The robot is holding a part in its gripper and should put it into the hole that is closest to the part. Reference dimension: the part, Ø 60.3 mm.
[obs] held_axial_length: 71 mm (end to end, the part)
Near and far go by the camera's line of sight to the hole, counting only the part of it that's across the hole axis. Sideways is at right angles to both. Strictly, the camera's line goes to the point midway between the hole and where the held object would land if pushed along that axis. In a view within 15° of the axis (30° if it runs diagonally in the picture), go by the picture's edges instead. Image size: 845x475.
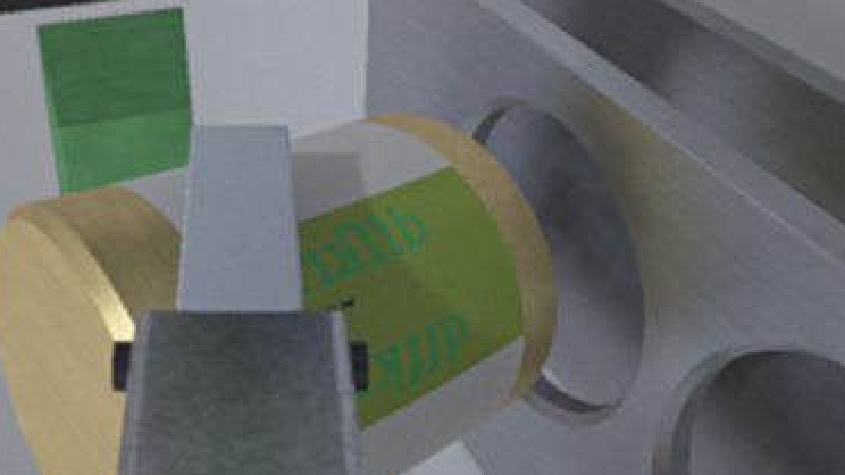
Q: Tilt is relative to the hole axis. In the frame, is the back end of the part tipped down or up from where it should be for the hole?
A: down
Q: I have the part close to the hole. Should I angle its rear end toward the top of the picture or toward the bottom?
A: Top
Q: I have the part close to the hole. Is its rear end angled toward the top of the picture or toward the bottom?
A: Bottom
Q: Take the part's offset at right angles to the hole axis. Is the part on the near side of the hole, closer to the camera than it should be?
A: No
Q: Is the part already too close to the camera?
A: No
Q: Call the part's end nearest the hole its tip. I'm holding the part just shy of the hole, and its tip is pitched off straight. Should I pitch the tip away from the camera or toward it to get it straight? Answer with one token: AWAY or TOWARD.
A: TOWARD
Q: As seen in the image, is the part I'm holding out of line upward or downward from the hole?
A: upward
